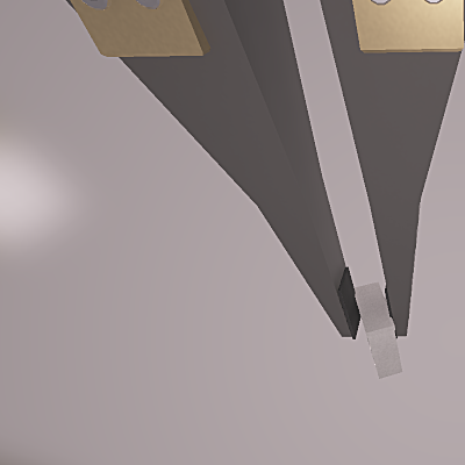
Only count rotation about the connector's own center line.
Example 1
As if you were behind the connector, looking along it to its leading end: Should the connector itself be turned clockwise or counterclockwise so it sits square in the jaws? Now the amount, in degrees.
20° clockwise

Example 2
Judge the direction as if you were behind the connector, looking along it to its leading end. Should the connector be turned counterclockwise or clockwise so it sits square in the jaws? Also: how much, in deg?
20° clockwise

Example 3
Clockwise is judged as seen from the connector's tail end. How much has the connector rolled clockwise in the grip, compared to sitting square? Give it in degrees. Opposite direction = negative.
-20

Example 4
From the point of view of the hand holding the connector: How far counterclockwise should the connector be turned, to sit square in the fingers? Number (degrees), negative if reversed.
-20
